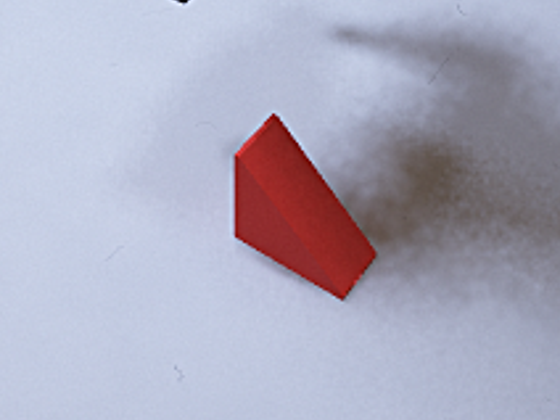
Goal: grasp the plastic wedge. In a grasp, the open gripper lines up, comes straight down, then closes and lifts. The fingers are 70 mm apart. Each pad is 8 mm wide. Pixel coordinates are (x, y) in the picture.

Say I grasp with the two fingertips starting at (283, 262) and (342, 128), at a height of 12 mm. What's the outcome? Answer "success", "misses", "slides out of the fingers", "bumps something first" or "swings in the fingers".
success
